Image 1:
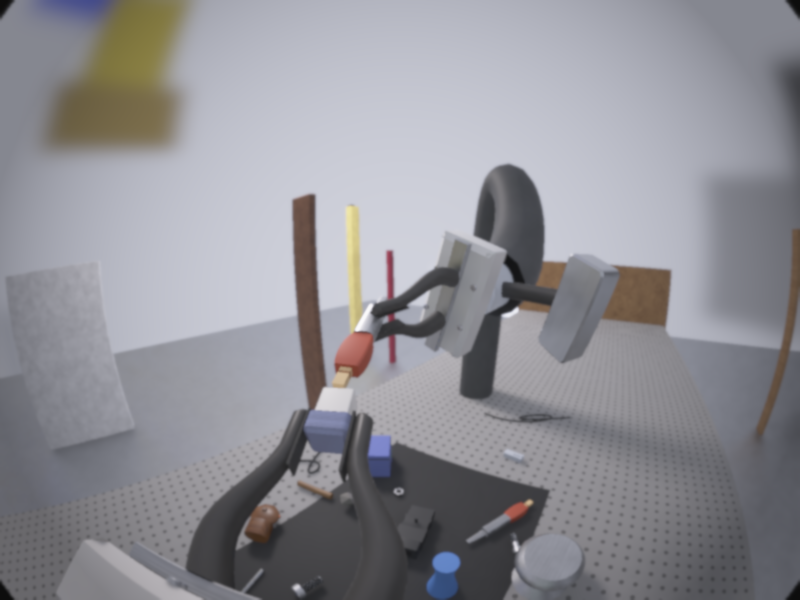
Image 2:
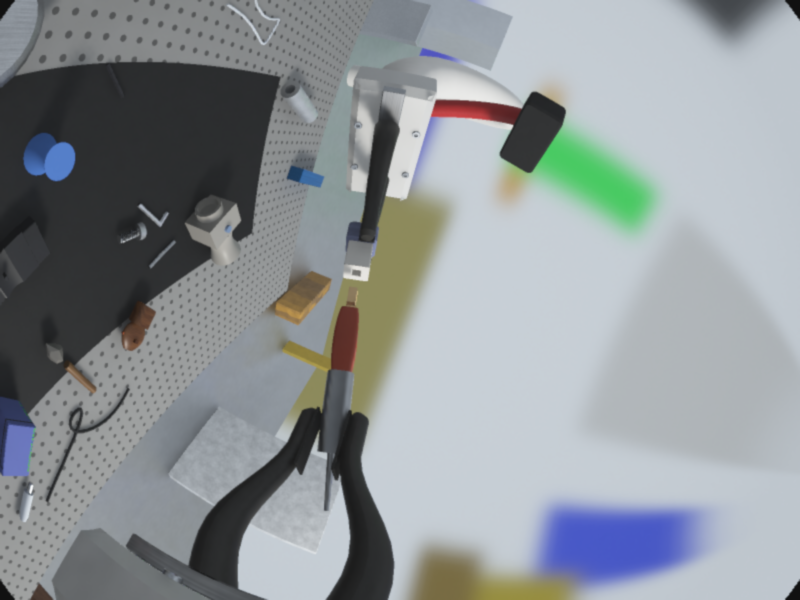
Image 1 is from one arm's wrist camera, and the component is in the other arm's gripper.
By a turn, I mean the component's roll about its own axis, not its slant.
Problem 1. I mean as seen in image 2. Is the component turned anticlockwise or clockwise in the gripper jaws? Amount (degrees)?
clockwise, 12.8 degrees
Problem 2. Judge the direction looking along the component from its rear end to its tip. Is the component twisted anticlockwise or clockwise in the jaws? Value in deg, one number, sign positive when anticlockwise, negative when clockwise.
-12.8
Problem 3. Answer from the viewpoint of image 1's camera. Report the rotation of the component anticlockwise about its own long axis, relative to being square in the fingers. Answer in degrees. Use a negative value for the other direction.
+12.8
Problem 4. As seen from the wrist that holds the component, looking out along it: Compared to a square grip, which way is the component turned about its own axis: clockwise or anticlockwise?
clockwise
